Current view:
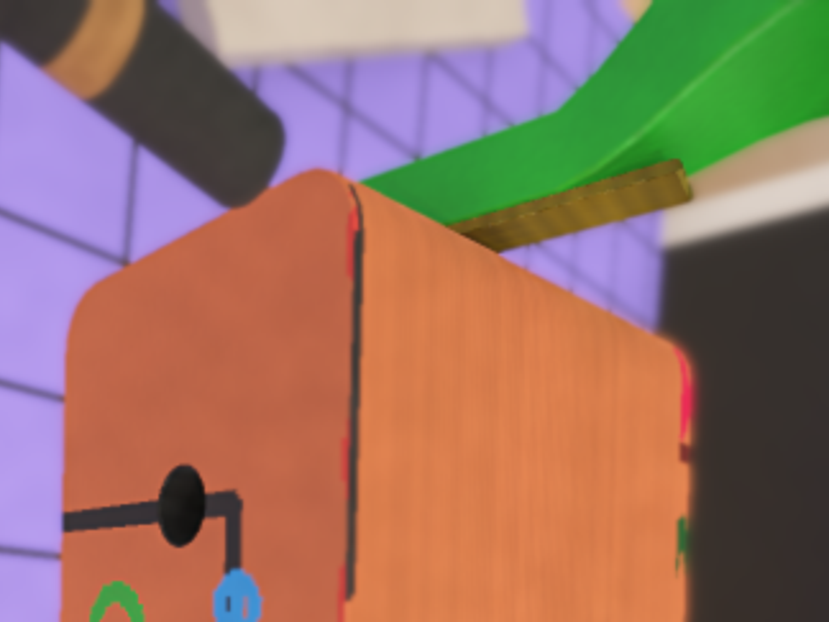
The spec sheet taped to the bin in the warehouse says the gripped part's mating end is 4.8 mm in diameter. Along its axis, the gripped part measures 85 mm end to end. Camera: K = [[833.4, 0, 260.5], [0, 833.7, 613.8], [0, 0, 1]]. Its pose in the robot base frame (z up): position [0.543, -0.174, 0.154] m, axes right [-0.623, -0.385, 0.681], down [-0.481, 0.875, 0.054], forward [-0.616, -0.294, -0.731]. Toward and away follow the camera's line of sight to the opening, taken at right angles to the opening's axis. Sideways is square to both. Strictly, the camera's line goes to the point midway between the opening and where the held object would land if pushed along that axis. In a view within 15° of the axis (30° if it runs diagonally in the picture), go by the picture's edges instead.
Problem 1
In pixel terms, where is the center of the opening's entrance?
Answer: (180, 505)

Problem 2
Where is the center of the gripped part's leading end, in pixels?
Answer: (250, 162)

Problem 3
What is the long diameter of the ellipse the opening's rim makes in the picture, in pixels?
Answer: 78

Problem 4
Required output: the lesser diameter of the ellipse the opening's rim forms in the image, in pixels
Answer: 45

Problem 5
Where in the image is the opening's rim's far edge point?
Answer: (160, 496)

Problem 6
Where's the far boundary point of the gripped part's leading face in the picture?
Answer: (219, 162)

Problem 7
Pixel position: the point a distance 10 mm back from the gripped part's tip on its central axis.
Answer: (79, 18)

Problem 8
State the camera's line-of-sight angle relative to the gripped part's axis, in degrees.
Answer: 56

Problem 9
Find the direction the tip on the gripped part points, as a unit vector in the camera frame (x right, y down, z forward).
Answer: [0.66, 0.17, 0.73]

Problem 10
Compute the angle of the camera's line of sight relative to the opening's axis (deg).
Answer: 55

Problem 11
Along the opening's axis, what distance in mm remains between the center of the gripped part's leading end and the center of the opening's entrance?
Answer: 8.4 mm

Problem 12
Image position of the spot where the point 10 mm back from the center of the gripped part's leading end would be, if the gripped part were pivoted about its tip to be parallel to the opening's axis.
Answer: (59, 72)

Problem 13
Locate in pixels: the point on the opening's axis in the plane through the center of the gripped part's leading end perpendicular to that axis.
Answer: (73, 493)

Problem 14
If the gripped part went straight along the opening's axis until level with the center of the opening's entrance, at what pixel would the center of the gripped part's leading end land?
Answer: (367, 218)

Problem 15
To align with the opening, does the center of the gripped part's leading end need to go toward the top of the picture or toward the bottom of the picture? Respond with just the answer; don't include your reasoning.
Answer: Down

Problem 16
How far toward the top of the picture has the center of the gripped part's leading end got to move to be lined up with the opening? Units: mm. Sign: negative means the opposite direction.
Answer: -19.2

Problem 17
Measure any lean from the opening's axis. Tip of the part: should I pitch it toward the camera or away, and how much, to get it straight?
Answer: Toward, 3°

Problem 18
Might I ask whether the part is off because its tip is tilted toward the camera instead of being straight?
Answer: No

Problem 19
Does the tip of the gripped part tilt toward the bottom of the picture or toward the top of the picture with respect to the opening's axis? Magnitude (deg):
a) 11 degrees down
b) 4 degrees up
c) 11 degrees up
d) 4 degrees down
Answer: a

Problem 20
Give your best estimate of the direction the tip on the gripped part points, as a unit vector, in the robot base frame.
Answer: [-0.94, -0.32, -0.08]

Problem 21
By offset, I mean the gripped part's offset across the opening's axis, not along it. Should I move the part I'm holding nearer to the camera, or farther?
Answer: I should move it farther.

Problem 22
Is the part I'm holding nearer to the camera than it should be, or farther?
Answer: It's nearer than it should be.

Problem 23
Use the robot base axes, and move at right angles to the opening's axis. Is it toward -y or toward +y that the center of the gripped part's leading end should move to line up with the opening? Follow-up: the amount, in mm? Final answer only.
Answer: 12.8 mm +y

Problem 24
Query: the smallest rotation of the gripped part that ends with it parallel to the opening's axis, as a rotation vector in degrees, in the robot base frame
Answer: [-3, 6, 10]

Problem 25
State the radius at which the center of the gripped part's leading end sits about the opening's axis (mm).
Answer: 22.3
